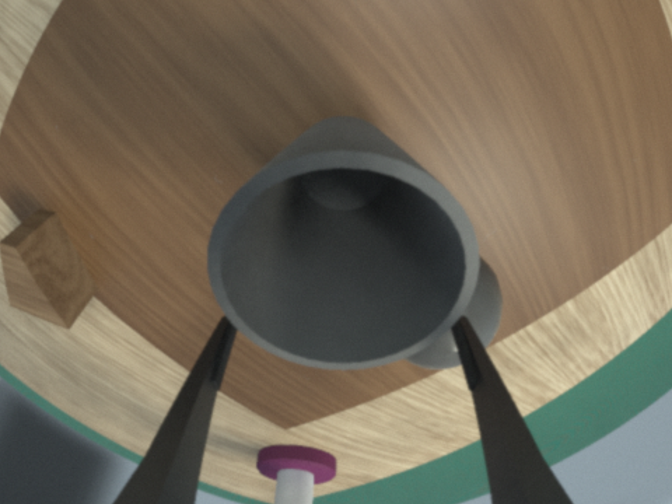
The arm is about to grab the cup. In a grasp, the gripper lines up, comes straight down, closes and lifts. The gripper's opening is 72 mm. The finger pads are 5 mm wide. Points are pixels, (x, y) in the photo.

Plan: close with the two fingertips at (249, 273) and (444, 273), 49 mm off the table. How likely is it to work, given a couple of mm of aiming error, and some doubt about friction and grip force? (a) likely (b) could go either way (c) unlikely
b
